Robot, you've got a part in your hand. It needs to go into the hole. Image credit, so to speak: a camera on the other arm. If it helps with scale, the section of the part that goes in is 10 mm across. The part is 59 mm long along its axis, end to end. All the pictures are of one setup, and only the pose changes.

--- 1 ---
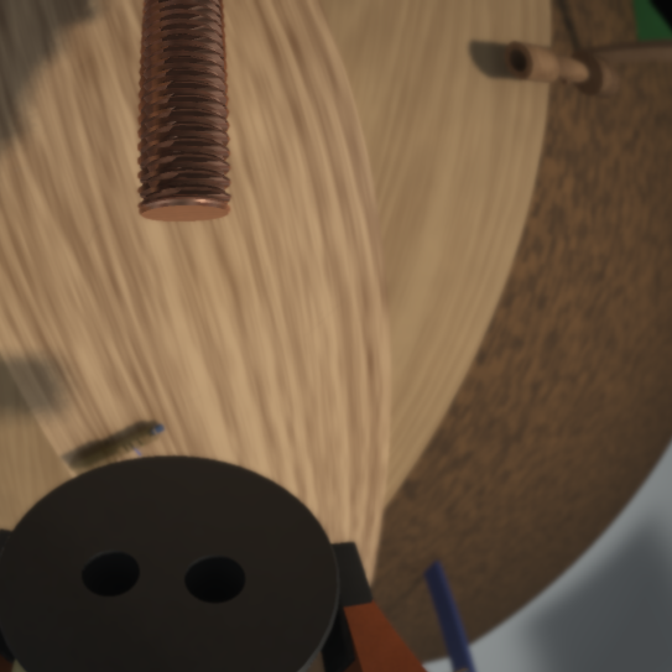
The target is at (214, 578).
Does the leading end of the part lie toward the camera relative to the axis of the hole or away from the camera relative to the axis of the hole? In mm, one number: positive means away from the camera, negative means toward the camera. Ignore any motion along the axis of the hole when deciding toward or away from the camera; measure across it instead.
-0.3
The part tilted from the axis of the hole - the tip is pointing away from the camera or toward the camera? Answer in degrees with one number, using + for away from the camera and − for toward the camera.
-9

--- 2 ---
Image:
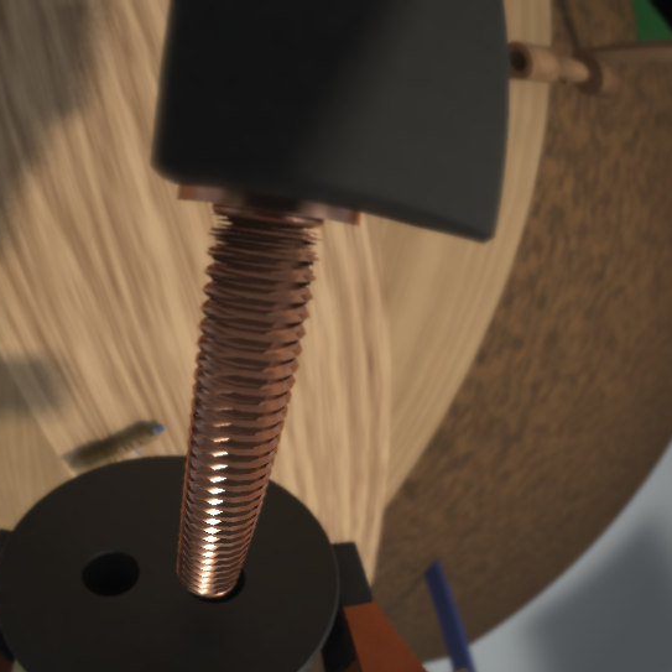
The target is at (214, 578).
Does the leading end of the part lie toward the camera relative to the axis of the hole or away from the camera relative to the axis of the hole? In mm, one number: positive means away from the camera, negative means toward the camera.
-4.8
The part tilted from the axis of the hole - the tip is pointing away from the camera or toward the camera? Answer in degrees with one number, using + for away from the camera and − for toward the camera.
+3

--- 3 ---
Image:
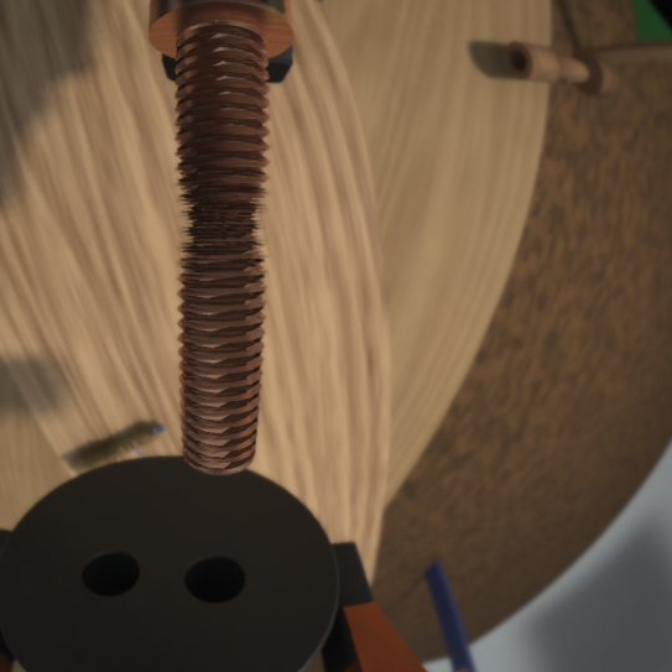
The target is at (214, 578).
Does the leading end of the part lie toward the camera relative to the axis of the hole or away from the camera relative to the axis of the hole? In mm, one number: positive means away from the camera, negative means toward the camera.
0.0
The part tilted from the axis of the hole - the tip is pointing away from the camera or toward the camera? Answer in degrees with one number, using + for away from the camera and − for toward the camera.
0

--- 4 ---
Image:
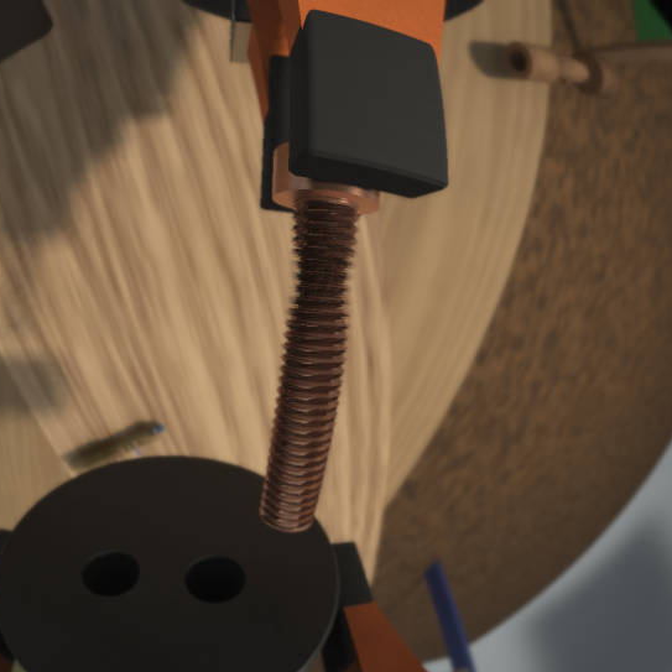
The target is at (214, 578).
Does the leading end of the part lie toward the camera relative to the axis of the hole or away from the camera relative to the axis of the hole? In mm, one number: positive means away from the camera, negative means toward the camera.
+7.1
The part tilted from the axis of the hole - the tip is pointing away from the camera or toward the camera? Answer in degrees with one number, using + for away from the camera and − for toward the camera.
-9
